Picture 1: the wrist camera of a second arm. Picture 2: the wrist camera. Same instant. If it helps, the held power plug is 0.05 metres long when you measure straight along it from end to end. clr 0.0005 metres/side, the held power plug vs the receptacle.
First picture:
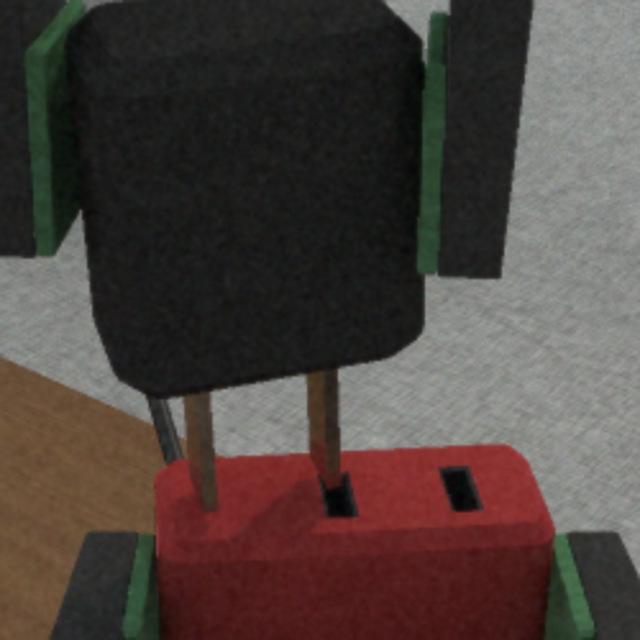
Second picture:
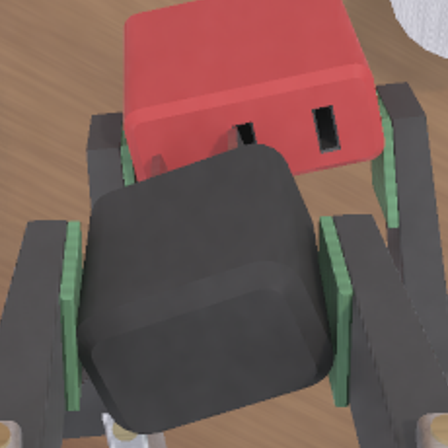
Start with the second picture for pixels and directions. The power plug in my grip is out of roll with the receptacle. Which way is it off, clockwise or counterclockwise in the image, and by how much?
Counterclockwise, by 10°.
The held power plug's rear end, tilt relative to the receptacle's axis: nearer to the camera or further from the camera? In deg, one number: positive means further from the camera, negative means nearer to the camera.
0
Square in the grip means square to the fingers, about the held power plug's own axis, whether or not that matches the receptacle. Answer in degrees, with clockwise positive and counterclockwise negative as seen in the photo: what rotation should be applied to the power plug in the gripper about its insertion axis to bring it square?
+22°
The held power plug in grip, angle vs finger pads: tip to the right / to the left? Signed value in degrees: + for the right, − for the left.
2
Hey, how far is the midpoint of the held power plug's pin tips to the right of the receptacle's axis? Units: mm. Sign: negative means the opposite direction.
-13.7
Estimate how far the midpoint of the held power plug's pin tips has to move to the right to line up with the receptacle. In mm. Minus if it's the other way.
13.7
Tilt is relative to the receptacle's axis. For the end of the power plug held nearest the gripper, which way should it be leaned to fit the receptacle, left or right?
right
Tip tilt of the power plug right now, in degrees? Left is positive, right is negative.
-3°
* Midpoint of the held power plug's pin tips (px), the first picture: x=265, y=485
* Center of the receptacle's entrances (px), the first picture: x=399, y=491
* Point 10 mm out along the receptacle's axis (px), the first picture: x=403, y=408
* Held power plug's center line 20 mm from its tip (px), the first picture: x=255, y=312
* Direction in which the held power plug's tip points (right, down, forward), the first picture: [0.04, 0.88, 0.47]
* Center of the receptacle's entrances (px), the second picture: x=286, y=137
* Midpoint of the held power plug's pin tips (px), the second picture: x=201, y=157
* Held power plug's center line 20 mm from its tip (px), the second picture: x=202, y=227
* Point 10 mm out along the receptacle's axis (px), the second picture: x=294, y=169
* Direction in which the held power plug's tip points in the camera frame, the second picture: [0.05, -0.40, 0.91]
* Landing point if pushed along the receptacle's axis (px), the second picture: x=200, y=153
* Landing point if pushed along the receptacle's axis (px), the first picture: x=265, y=495
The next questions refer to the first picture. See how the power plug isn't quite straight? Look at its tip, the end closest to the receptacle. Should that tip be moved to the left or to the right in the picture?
Left
